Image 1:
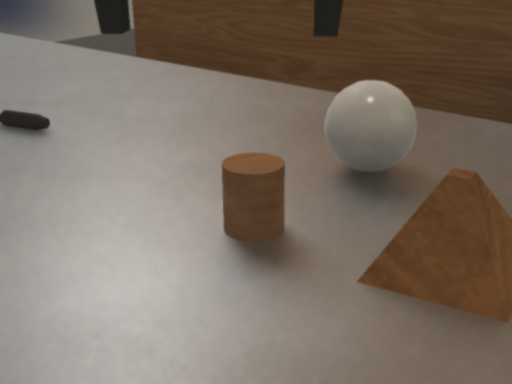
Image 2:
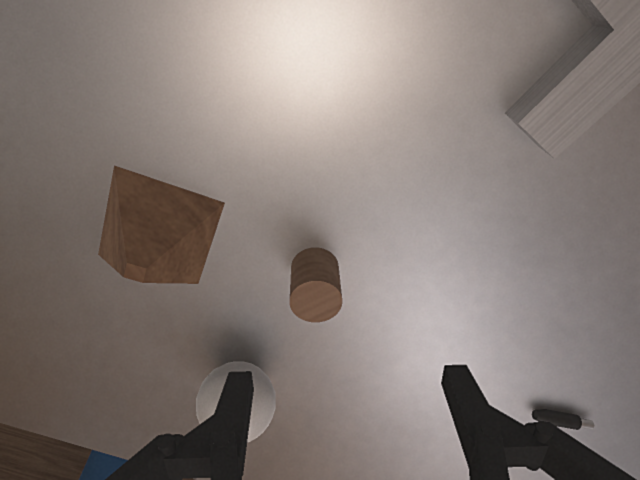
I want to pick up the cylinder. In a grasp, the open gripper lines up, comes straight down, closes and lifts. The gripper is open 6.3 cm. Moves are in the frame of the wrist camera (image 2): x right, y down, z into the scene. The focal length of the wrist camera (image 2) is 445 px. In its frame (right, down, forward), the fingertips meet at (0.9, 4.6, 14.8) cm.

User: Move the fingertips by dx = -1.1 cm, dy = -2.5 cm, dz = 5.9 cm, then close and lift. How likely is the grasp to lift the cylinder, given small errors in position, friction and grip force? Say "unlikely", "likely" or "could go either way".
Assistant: likely
